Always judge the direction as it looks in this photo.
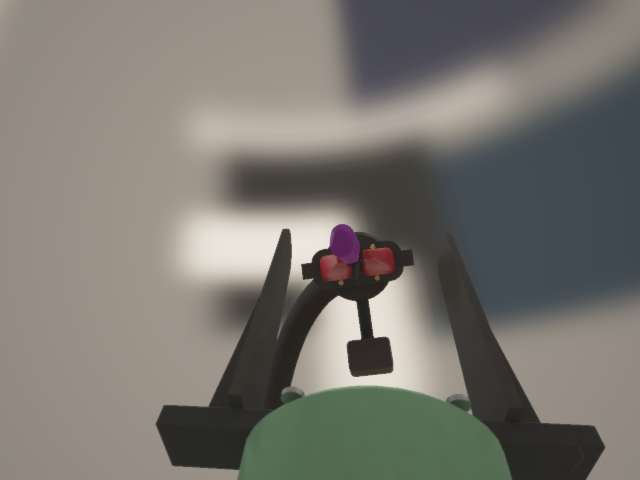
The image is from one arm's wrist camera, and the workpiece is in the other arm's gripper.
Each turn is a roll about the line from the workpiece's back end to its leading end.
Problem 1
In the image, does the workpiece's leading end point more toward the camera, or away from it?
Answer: toward

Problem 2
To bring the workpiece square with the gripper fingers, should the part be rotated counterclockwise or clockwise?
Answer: counterclockwise

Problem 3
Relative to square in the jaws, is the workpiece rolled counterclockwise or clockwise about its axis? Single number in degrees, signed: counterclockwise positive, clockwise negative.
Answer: -14.7
